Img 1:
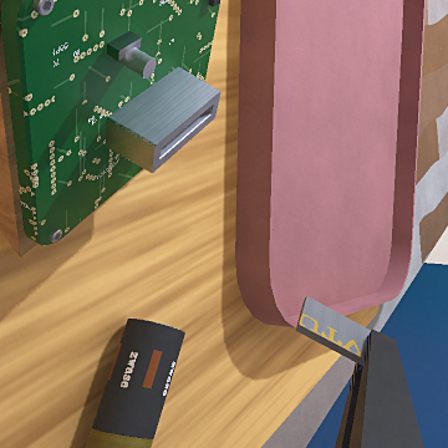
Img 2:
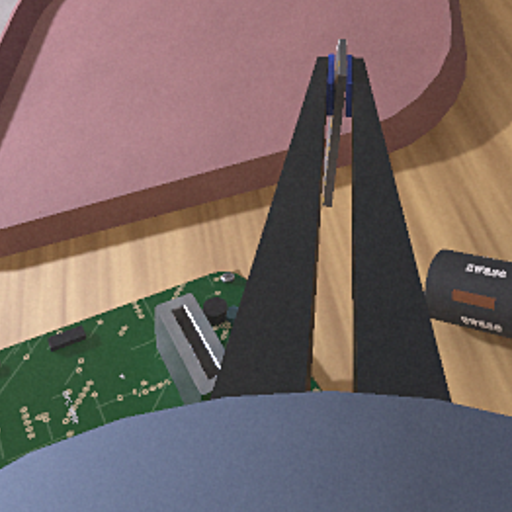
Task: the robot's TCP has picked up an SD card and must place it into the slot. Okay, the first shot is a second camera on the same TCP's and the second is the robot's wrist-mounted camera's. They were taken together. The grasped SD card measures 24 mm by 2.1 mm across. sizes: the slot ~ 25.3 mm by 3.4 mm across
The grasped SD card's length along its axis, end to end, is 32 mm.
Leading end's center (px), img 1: x=301, y=311
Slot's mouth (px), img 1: x=187, y=130
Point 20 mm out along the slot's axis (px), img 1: x=250, y=166
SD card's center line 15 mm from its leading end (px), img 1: x=344, y=335
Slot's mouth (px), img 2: x=196, y=340
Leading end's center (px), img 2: x=328, y=180
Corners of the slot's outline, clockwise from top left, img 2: x=172, y=310, x=184, y=305, x=222, y=373, x=209, y=378
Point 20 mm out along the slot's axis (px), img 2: x=197, y=280
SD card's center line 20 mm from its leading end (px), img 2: x=336, y=103
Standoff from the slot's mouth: 52.8 mm
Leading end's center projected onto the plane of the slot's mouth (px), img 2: x=313, y=346
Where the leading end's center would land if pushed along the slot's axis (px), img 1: x=144, y=223
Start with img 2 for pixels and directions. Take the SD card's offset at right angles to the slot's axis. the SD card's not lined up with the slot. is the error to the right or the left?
to the right
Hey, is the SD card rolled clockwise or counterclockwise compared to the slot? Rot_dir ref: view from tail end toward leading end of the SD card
Clockwise
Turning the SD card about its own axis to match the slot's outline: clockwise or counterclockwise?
Counterclockwise
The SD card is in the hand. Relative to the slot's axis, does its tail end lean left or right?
Right
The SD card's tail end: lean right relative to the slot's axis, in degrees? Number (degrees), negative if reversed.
2
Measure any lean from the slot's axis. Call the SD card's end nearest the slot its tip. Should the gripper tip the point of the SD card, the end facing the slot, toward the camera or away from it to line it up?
Away from it
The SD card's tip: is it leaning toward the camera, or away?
toward
